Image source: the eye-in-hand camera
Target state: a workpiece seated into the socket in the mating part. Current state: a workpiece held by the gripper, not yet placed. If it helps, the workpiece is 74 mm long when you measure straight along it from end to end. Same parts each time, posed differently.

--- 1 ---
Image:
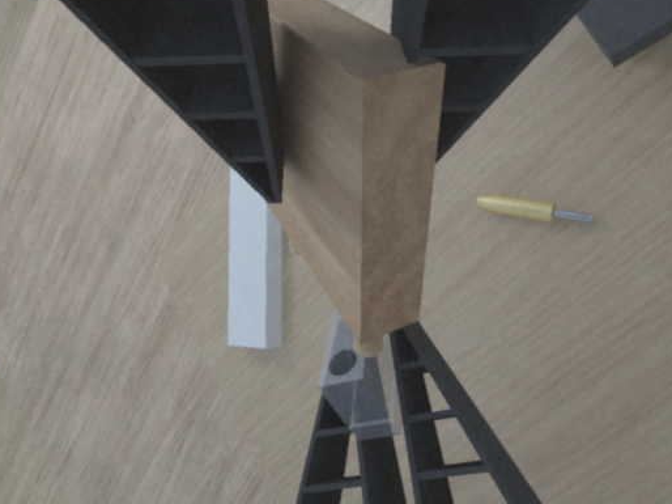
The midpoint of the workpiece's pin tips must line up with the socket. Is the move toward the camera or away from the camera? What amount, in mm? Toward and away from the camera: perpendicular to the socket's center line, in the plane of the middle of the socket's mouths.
0.4 mm away
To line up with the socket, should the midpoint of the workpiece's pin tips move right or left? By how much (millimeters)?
3.1 mm right
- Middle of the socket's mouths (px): (351, 303)
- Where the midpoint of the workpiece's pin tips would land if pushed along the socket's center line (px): (343, 310)

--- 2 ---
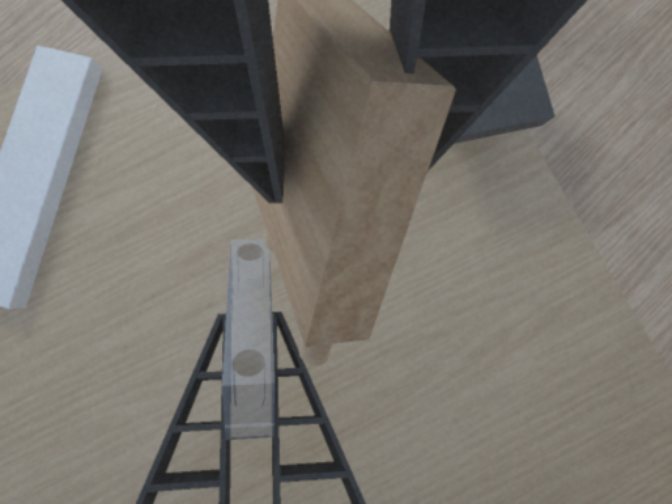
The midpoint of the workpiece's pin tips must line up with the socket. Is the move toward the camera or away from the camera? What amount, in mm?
1.0 mm away
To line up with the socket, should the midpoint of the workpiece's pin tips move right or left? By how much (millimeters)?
11.8 mm left
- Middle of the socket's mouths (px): (249, 300)
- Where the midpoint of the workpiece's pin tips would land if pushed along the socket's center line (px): (292, 303)

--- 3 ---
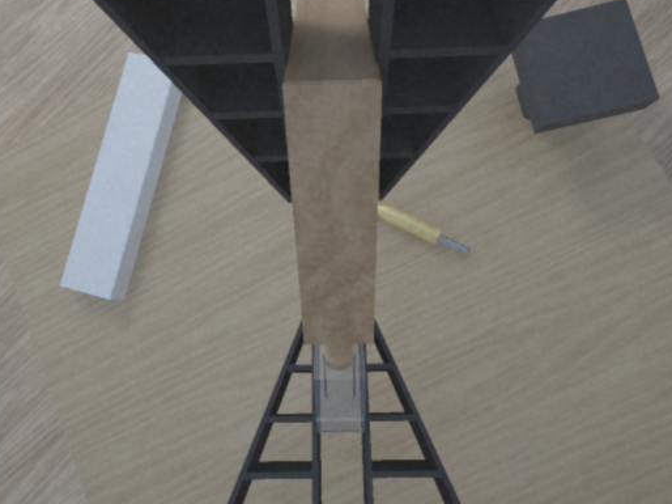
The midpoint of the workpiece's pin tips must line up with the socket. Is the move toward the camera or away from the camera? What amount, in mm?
0.0 mm
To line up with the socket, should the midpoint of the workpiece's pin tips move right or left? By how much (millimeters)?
0.0 mm
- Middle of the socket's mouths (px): (337, 295)
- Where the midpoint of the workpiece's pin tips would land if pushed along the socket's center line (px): (337, 295)

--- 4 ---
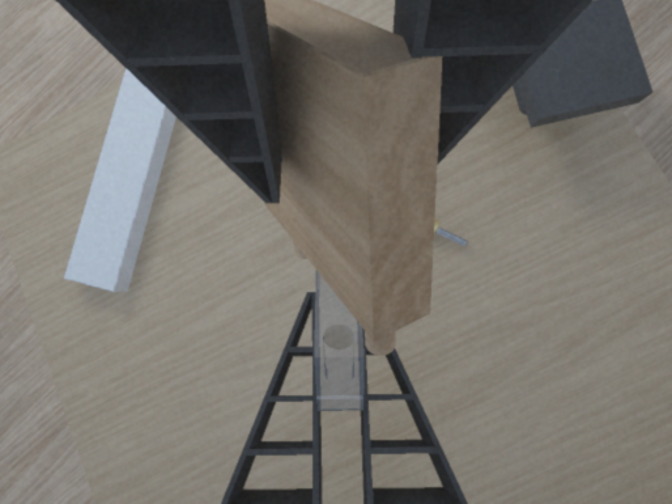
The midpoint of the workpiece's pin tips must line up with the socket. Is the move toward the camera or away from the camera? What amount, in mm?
6.4 mm away
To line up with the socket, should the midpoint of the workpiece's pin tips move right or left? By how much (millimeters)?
0.5 mm left
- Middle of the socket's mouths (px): (337, 279)
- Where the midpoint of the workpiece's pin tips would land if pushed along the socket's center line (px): (339, 296)

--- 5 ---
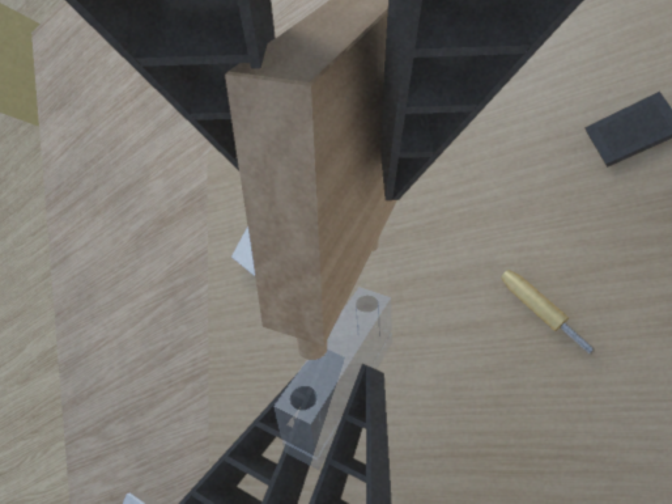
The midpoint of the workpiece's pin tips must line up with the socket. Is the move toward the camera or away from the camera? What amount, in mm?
5.6 mm away
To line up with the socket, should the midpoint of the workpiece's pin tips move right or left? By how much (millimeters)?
3.0 mm left
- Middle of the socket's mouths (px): (338, 346)
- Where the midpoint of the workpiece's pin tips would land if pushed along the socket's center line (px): (349, 360)
